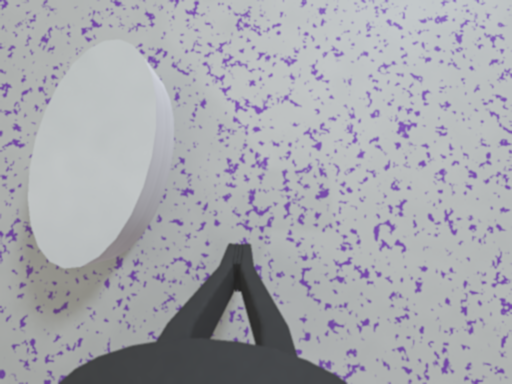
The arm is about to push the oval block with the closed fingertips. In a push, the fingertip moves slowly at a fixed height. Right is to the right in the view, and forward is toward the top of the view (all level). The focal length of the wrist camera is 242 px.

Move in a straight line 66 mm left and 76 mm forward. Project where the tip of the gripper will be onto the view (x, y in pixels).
(119, 113)

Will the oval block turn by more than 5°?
Yes.
